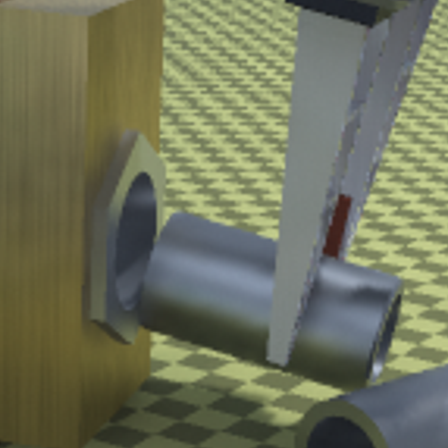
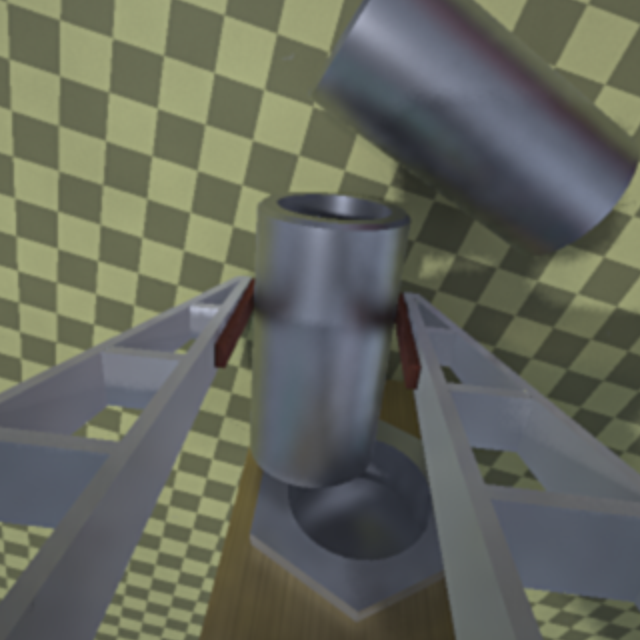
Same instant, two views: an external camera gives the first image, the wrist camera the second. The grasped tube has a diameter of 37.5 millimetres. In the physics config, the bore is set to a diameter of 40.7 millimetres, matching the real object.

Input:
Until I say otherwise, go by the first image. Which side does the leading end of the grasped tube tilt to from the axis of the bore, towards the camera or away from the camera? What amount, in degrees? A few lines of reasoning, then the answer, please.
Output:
If it were straight, the grasped tube would be seen about 75° from end-on
It's seen about 76° from end-on
Its rear end leans 76 - 75 = 1° away from the camera, so its leading end points towards the camera
Answer: towards, 1°
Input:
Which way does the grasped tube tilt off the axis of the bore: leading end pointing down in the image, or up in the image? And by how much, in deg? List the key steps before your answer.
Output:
Leading end at (162, 270)
50 mm back along its center line: (317, 317)
If it were straight, that would be at (322, 292)
The difference has a component of 26.2 px down in the image
At about 3.35 px/mm, that's 26.2 / 3.35 = 7.8 mm
Its rear end leans asin(7.8 / 50) = 9° that way, so its leading end points up in the image
Answer: up, 9°
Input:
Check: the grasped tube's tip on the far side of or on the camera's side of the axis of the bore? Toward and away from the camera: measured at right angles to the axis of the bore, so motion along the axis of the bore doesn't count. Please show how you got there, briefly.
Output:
The first image: leading end at (162, 270), bore at (136, 240)
The second image: leading end at (311, 442), bore at (359, 490)
Let g be the gap along the axis, d the offset away from the first image's camera, and s the offset downward in the first image
s ≈ 7.8 mm
In the first image it looks 8.9 mm out along the axis: 0.96 g + 0.28 d = 8.9
In the second image it looks -16.0 mm across the axis (right is positive): -0.98 d + 0.2 s = -16.0
Solving: g = 4.0 mm, d = 17.9 mm
Answer: far side
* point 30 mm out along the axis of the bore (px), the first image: (235, 253)
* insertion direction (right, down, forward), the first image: [-0.97, -0.15, 0.17]
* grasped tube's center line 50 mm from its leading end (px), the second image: (326, 288)
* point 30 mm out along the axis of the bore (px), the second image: (369, 413)
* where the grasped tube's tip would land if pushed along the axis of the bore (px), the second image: (311, 451)
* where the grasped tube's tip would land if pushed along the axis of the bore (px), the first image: (149, 268)
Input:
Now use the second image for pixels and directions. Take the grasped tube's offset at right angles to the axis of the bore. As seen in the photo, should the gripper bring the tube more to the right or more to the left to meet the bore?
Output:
It should bring it more to the right.
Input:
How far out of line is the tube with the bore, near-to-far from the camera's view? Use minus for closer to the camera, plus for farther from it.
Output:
+12.4 mm
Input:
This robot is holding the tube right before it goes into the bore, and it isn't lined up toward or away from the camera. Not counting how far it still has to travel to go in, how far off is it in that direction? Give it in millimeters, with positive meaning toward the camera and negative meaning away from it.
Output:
-12.4 mm
